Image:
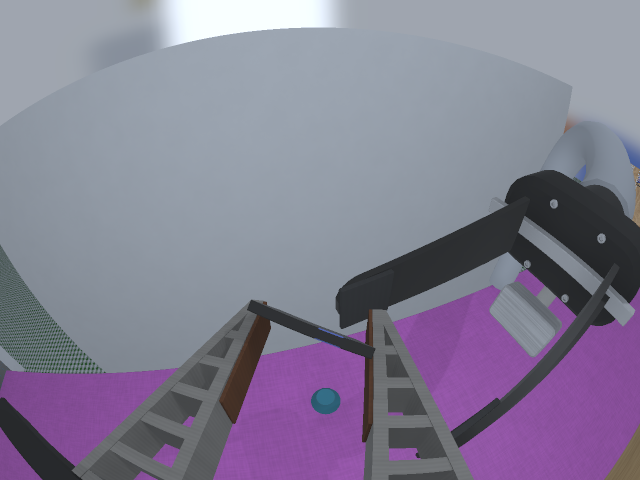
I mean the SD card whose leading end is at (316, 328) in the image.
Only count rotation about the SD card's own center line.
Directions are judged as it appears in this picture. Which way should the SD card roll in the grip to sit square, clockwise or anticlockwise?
anticlockwise
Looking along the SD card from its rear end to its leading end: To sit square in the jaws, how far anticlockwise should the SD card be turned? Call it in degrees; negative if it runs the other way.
+17
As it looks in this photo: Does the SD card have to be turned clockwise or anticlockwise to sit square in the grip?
anticlockwise
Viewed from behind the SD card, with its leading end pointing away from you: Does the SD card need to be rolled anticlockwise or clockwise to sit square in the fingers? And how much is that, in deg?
anticlockwise, 17°
